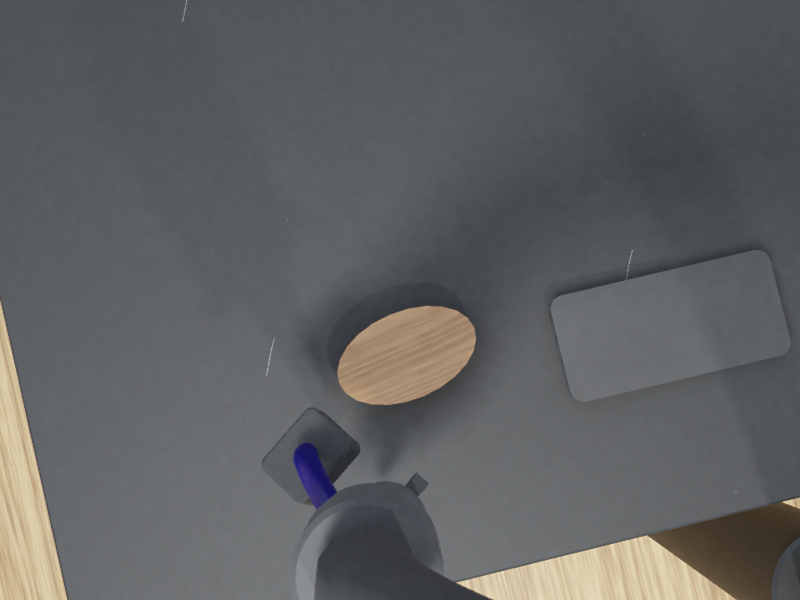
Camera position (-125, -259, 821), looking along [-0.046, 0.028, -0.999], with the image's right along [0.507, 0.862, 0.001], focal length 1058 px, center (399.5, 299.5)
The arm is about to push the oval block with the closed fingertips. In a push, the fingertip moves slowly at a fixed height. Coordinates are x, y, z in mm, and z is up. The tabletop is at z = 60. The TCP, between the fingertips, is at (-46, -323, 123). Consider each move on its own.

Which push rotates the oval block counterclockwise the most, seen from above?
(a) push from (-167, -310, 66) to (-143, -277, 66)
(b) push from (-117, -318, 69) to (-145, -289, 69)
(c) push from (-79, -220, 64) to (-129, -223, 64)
(c)
